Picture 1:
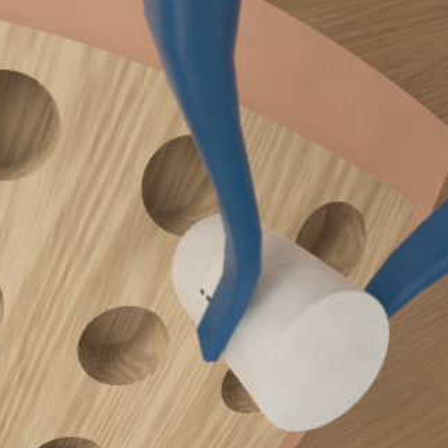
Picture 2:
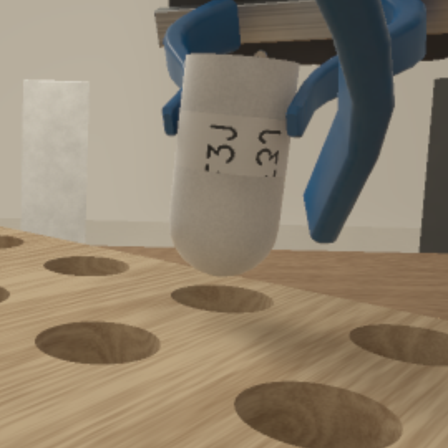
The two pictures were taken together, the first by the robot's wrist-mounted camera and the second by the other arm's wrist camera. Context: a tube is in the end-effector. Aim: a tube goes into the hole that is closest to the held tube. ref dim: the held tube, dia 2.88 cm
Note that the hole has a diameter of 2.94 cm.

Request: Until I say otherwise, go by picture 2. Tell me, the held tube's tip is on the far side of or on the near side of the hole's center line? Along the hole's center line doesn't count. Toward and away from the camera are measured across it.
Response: Near side
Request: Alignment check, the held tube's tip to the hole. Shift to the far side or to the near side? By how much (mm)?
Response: 15.1 mm to the far side
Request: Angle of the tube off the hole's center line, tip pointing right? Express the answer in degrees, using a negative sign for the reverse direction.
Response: -4
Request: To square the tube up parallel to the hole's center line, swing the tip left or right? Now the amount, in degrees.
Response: 4 degrees right
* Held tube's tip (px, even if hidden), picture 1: [207, 251]
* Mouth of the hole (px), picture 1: [192, 186]
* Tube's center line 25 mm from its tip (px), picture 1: [250, 290]
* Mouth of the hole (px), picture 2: [221, 297]
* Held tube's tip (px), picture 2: [217, 274]
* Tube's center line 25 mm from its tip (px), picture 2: [227, 181]
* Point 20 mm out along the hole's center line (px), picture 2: [225, 230]
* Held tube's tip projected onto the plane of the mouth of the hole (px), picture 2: [215, 312]
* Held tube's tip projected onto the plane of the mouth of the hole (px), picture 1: [194, 238]
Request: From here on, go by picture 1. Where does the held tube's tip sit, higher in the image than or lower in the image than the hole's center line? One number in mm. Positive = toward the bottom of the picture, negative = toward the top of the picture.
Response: 15.0
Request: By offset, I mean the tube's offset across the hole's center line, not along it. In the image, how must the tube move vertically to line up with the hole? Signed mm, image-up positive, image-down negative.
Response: +15.0 mm
